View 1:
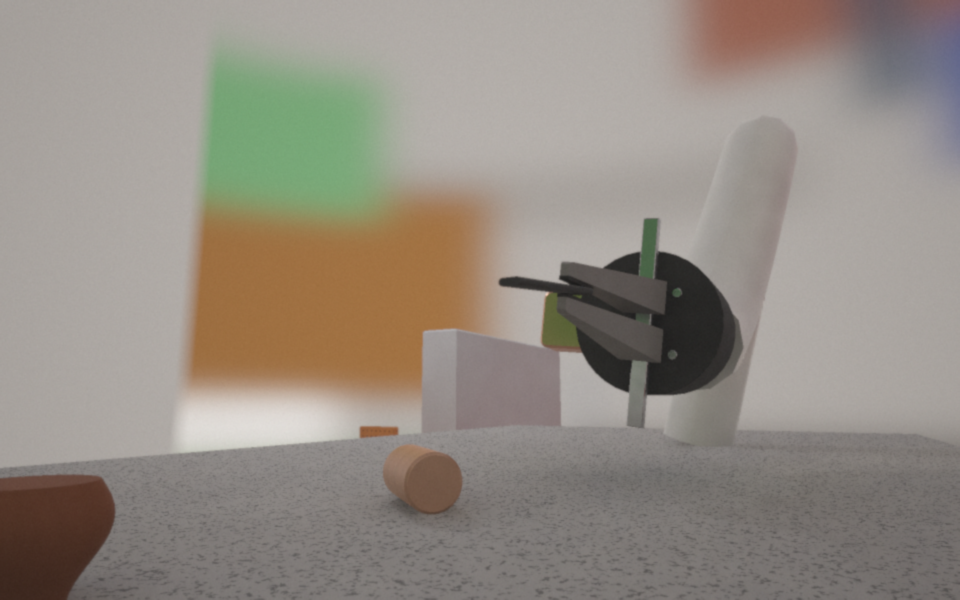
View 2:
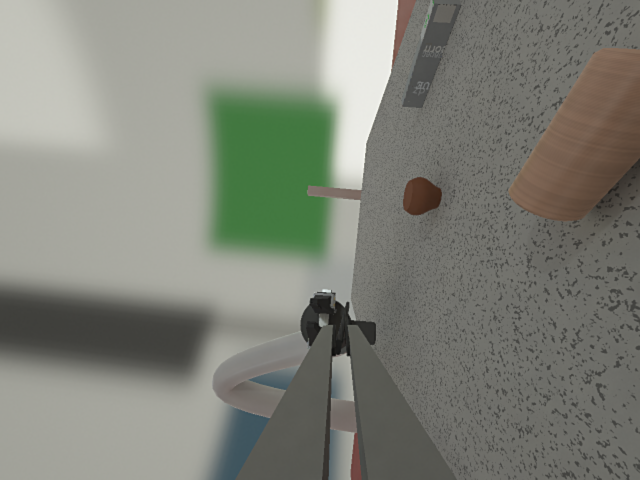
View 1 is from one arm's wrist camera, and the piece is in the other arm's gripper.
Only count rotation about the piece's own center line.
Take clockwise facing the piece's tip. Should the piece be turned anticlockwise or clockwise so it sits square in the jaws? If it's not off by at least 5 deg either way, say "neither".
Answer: clockwise

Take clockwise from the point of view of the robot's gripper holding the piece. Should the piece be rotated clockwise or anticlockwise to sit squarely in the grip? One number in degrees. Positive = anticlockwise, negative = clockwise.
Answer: 7

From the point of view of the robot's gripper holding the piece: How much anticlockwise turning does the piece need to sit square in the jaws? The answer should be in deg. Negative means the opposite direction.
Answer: 7

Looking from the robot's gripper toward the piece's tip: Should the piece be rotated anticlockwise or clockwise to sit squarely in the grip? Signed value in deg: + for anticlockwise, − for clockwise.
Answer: 7
